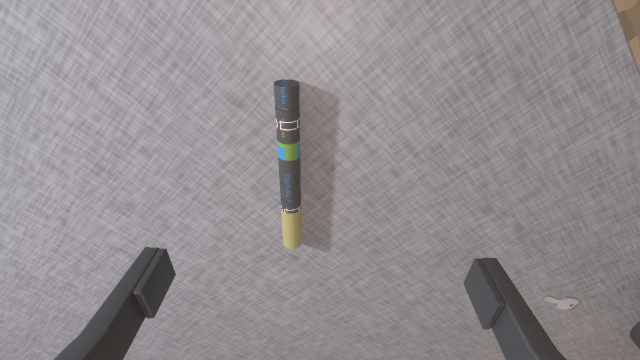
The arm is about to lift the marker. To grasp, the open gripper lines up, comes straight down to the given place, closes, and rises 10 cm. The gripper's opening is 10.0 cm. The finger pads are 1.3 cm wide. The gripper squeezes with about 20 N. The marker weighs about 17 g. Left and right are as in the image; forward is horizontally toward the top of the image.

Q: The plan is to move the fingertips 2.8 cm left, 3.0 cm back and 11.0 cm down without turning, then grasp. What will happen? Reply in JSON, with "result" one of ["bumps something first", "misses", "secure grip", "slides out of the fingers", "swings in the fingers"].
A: {"result": "misses"}

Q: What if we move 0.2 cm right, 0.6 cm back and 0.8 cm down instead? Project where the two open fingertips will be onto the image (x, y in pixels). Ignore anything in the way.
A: (189, 255) and (459, 263)

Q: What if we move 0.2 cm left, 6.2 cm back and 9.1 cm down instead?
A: (248, 219) and (391, 223)

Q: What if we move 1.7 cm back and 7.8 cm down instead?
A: (236, 176) and (409, 181)
